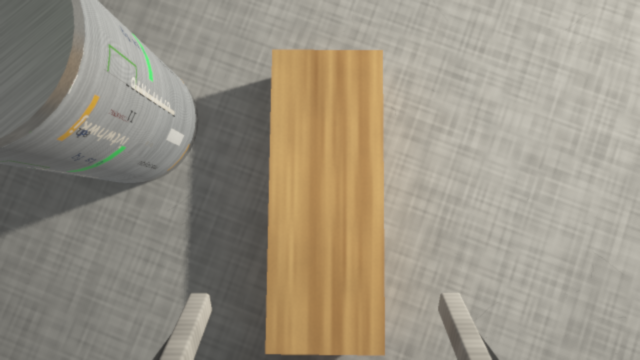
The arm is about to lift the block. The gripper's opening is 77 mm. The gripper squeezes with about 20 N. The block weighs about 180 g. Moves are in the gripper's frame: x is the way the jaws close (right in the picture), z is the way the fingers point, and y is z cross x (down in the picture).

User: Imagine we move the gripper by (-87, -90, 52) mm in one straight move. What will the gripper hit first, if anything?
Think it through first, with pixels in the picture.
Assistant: Path of the gripper's tip: (324, 301) to (84, 11)
Height above the table: 88 mm to 88 mm
After 70 mm, a finger hits the can at (66, 137).
Answer: The can
